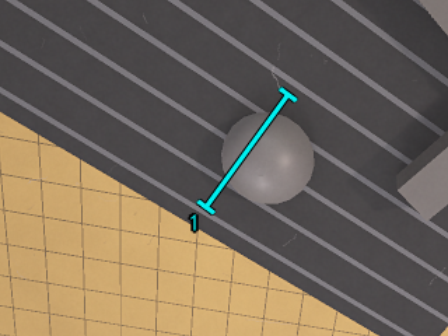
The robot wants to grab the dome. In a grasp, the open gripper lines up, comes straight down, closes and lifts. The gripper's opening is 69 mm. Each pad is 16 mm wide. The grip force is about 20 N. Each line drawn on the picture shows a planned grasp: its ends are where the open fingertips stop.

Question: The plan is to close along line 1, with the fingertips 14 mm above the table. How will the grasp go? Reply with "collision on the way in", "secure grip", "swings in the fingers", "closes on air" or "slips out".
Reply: slips out
